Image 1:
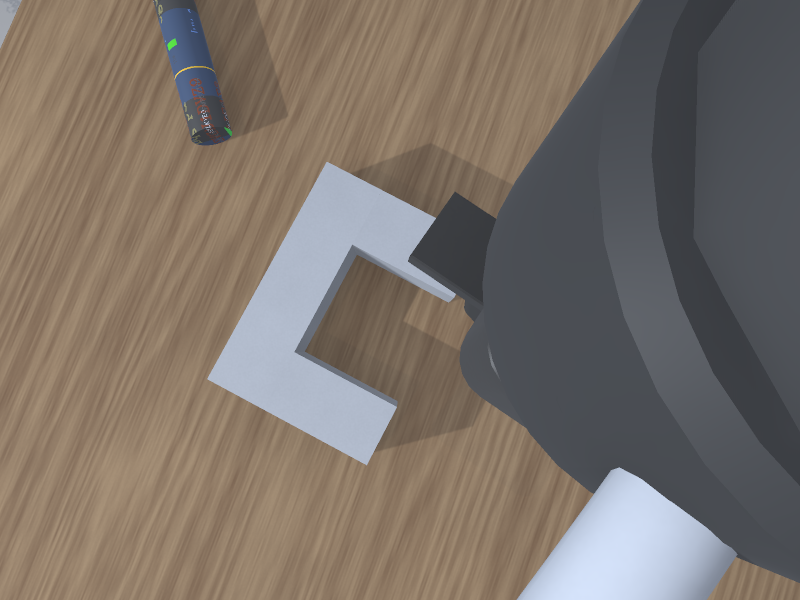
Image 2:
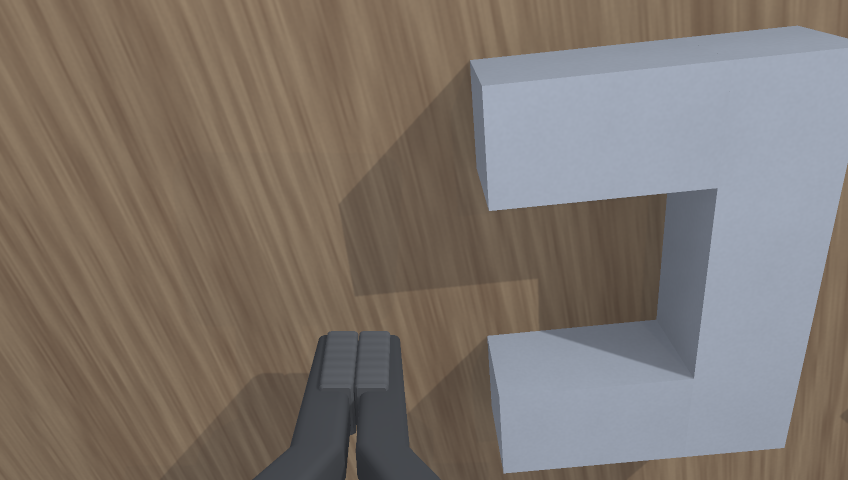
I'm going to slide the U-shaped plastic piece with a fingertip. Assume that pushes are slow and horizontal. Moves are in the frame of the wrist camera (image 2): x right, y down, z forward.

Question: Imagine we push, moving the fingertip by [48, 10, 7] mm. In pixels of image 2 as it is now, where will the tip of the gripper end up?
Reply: [569, 393]

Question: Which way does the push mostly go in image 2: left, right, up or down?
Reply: right

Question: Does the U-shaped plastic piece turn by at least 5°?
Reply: Yes.

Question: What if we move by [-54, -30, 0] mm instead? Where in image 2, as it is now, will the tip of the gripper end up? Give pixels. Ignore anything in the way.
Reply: [114, 221]

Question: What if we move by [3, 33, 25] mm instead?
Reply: [383, 463]

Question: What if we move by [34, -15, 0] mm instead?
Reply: [512, 287]

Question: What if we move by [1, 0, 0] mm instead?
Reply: [363, 354]
